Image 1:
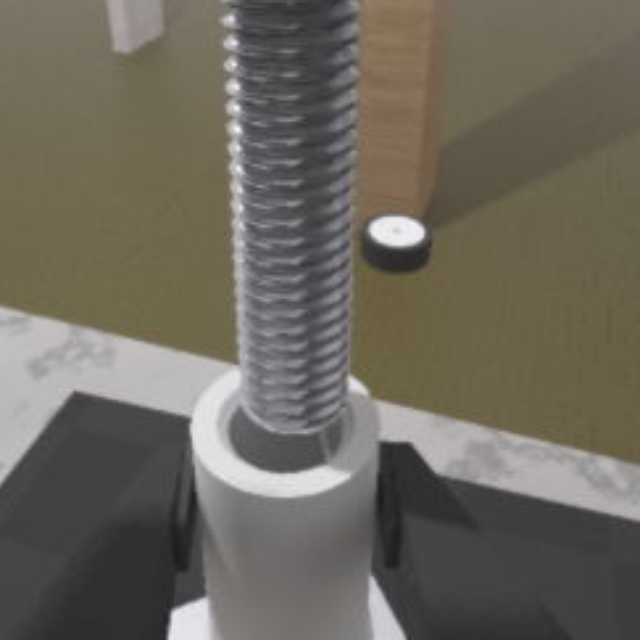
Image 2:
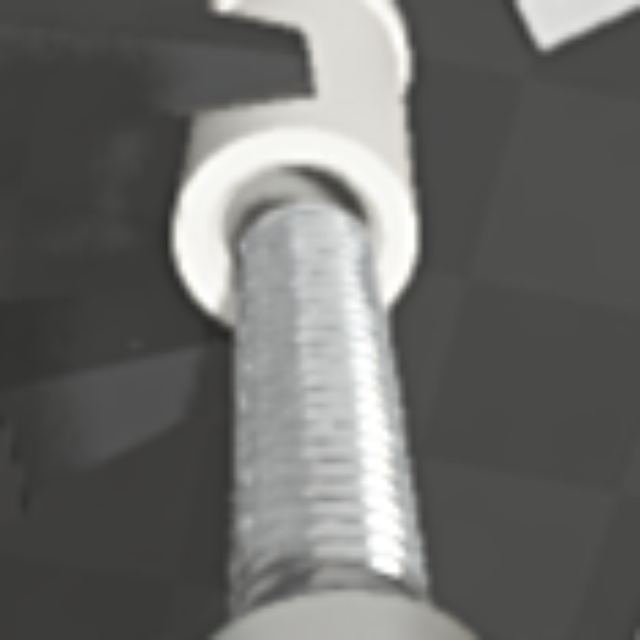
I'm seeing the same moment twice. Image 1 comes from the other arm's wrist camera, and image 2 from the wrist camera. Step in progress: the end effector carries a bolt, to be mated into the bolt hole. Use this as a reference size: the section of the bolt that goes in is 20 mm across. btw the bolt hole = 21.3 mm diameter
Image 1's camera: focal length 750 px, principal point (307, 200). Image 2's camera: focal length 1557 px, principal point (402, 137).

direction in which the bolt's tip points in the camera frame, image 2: [-0.09, -0.43, 0.90]
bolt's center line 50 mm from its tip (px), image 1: (292, 139)
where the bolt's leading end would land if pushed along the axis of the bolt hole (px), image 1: (295, 414)
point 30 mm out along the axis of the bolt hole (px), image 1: (284, 282)
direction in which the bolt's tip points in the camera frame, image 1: [0.00, 0.90, 0.43]
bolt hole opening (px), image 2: (295, 239)
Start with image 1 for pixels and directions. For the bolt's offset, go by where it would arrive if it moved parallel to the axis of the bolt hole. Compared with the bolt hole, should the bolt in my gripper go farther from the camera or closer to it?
It should go closer to the camera.
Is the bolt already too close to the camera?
No
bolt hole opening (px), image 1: (285, 419)
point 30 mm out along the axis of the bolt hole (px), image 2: (291, 358)
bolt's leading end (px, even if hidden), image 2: (306, 261)
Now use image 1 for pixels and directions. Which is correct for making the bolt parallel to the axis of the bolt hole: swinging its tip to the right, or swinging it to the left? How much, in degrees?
0°
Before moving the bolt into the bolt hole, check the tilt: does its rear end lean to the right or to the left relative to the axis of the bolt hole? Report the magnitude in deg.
0°
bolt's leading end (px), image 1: (295, 399)
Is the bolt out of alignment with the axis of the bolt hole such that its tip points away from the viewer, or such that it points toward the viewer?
toward
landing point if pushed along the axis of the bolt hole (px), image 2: (307, 248)
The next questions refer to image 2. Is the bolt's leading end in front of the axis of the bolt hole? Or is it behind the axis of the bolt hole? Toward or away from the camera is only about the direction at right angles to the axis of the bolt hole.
behind
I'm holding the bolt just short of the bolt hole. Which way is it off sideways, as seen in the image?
Right.
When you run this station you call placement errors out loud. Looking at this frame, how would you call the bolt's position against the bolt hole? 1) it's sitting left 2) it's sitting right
2
